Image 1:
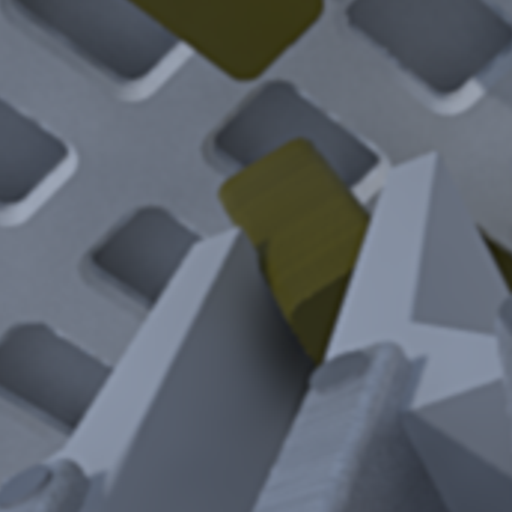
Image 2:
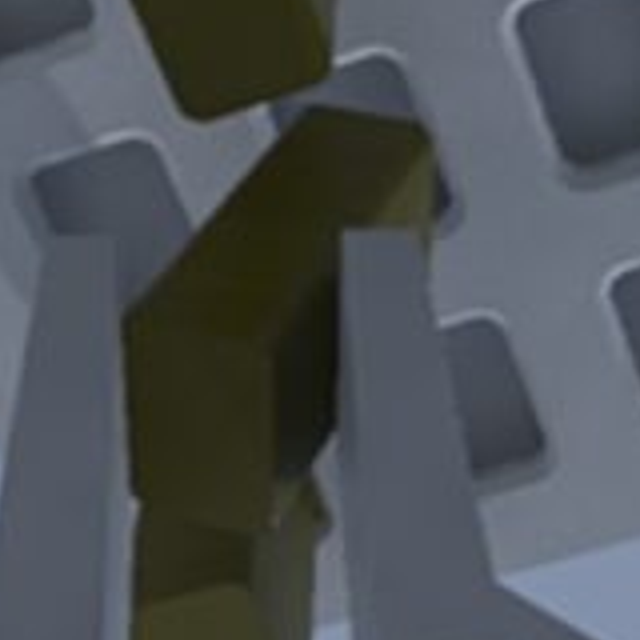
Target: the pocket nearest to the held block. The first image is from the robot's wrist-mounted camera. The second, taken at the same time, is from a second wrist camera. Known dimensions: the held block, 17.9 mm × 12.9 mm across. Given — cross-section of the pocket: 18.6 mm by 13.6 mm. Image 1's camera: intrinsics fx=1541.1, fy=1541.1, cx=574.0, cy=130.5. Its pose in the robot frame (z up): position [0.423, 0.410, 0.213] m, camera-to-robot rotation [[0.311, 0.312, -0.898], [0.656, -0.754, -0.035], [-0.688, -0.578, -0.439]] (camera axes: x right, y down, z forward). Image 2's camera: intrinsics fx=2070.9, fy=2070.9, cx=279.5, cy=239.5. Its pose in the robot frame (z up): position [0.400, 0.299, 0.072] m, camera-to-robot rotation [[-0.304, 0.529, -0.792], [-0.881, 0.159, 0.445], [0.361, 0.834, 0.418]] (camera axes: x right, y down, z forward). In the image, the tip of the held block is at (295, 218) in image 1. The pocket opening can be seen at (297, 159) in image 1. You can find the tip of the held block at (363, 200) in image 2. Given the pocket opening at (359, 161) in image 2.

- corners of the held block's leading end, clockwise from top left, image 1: (210, 188), (305, 130), (375, 246), (285, 303)
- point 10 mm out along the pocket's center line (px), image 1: (293, 204)
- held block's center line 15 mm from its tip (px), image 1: (327, 264)
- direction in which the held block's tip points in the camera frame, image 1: [-0.39, -0.30, 0.87]
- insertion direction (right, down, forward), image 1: [-0.11, -0.51, 0.85]
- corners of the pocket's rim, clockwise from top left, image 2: (255, 98), (393, 51), (460, 222), (326, 265)
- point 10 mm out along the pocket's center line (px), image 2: (358, 209)
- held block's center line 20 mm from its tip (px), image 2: (277, 316)
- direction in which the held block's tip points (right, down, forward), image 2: [0.38, -0.49, 0.78]
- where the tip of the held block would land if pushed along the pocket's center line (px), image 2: (364, 148)
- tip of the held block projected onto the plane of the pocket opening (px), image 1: (299, 169)

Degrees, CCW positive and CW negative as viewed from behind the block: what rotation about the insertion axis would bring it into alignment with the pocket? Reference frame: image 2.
21°

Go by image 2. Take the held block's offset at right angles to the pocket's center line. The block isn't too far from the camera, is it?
No, it isn't.

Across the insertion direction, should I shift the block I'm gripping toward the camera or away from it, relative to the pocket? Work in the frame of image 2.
I should shift it away from the camera.

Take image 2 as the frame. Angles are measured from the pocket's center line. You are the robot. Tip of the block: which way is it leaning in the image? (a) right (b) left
a

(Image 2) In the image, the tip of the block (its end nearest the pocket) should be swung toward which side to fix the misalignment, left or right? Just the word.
left

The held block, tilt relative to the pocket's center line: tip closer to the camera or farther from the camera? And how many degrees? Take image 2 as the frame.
4° closer

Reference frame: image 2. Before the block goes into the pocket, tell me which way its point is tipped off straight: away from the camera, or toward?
Toward
